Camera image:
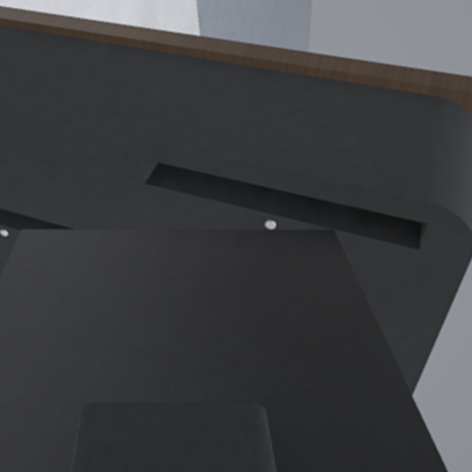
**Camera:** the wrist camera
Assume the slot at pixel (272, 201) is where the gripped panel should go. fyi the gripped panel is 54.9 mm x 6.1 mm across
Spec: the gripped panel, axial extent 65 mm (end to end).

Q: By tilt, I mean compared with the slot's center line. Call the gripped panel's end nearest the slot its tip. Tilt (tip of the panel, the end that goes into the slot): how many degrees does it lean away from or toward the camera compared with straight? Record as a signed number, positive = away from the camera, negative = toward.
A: 23°

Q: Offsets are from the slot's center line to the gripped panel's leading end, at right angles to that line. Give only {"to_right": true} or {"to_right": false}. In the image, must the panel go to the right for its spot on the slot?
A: {"to_right": true}

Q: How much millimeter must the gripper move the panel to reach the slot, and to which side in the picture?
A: 12.7 mm to the right

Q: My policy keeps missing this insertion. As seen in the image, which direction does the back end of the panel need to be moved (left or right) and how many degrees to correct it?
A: Left, 16 degrees

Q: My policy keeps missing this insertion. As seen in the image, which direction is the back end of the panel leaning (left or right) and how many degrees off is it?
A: Right, 16 degrees
